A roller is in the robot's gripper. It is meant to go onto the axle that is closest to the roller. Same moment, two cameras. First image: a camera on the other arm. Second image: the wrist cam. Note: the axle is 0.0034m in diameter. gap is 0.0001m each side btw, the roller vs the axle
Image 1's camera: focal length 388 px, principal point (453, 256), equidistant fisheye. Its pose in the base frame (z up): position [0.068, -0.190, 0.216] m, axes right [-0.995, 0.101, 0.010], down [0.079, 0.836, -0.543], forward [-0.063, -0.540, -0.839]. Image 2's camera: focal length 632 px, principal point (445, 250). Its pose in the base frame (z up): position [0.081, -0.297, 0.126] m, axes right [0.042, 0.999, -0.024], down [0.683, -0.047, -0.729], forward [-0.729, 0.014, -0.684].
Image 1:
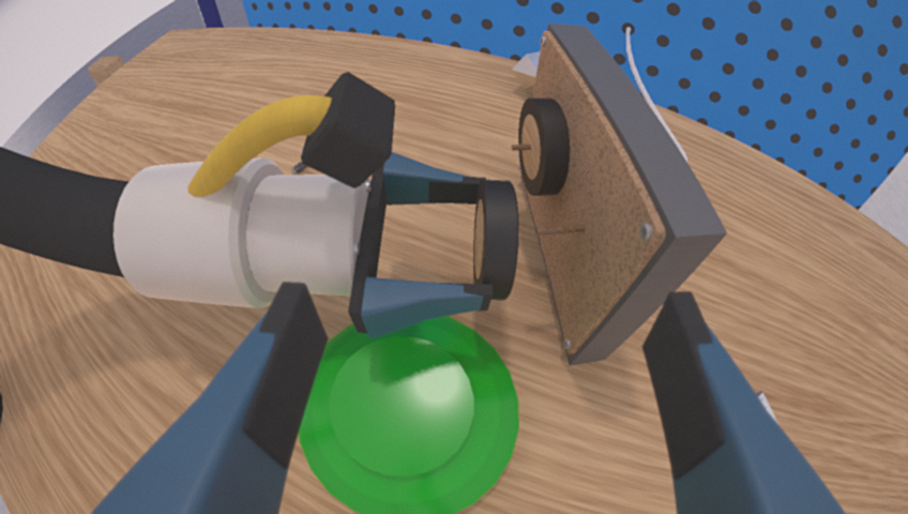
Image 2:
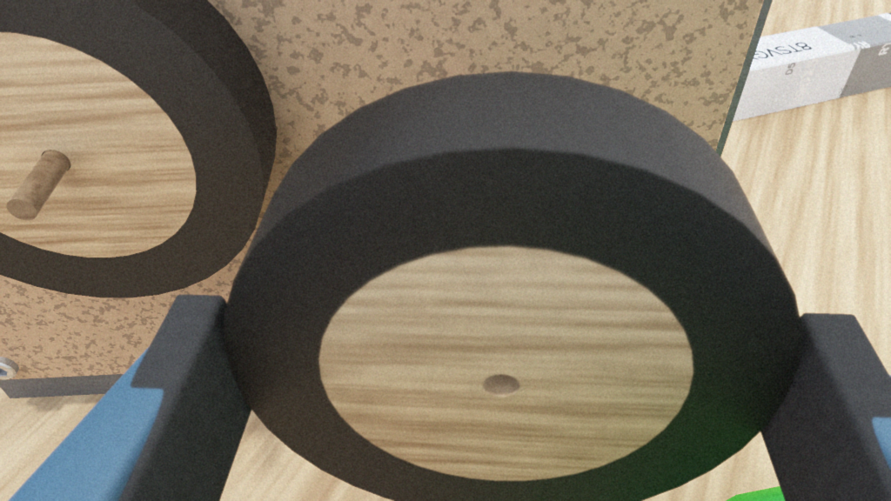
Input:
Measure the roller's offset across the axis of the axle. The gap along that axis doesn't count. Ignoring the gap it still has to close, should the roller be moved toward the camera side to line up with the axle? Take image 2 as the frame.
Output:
Yes
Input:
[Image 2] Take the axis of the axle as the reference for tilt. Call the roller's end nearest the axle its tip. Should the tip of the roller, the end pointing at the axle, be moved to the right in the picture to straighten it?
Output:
No
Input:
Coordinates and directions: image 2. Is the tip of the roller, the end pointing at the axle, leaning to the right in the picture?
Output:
Yes
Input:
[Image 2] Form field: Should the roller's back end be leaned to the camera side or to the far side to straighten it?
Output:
The back end should be leaned 3° to the far side.
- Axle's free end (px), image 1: (536, 231)
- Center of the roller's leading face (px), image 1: (507, 240)
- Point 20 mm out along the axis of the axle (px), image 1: (493, 234)
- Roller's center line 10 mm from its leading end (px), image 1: (485, 239)
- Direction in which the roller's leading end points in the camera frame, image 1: [1.00, 0.03, 0.04]
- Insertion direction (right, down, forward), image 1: [0.99, -0.08, 0.06]
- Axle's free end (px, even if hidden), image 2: (488, 188)
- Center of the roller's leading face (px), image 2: (501, 292)
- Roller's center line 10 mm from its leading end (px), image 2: (501, 361)
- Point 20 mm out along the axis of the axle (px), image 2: (506, 308)
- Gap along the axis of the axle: 13.3 mm
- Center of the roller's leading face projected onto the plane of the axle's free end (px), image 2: (490, 218)
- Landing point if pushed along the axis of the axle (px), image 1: (534, 238)
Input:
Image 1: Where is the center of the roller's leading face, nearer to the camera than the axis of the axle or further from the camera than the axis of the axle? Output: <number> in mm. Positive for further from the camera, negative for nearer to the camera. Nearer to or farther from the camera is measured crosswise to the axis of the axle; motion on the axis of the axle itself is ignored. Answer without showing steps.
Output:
+3.7
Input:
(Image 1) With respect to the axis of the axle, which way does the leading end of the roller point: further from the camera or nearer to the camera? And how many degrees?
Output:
Nearer, 2°
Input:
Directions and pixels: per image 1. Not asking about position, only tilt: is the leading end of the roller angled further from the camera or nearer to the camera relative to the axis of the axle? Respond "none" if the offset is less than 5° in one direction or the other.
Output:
none
